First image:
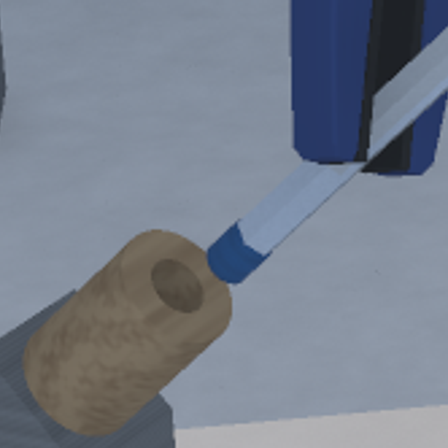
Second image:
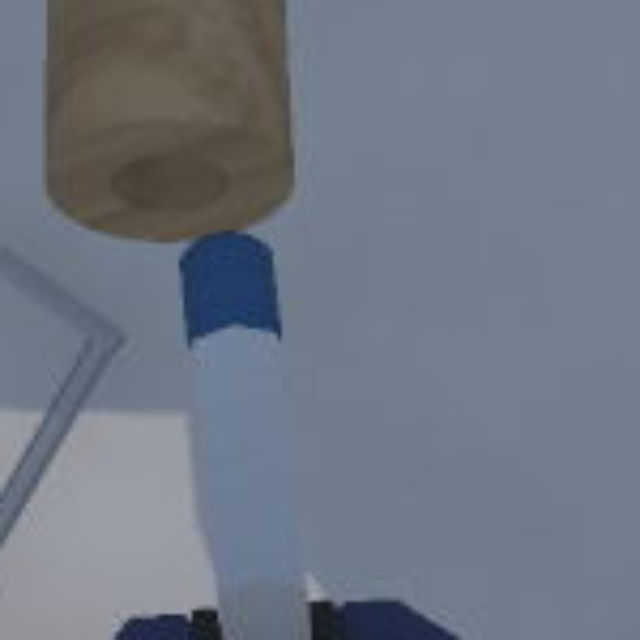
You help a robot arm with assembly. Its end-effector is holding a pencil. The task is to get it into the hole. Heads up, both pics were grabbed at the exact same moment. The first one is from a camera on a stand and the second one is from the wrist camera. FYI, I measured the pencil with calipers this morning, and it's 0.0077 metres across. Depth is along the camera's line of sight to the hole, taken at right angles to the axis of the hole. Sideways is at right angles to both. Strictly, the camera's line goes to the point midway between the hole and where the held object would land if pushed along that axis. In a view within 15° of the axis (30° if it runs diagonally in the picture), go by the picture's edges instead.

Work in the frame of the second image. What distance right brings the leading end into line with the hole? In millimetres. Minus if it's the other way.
-4.4
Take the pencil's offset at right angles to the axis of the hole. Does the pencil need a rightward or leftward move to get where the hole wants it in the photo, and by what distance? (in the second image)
Leftward, 4.4 mm
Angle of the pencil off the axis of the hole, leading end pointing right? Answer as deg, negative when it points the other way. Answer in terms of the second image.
-3
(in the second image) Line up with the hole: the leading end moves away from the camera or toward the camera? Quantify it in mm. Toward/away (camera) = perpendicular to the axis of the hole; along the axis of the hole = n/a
0.0 mm
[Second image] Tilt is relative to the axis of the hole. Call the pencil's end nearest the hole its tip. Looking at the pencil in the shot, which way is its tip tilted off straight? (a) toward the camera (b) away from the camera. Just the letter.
b
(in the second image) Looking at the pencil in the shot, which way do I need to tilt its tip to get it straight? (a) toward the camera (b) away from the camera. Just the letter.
a
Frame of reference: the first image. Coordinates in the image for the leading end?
(222,267)
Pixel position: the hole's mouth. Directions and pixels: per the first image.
(177,285)
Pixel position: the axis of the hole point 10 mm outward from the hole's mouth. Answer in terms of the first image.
(213,252)
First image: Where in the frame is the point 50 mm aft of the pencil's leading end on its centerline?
(418,85)
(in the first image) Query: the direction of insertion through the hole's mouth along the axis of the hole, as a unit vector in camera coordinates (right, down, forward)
[-0.63, 0.60, 0.50]
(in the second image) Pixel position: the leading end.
(224,248)
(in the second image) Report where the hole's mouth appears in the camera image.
(169,183)
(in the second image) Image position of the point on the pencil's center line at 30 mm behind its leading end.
(261,595)
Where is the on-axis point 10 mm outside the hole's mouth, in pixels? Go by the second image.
(172,290)
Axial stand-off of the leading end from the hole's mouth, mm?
6.3 mm
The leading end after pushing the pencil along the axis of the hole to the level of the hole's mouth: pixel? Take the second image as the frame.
(222,182)
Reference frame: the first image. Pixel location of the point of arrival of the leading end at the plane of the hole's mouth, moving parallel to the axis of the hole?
(200,288)
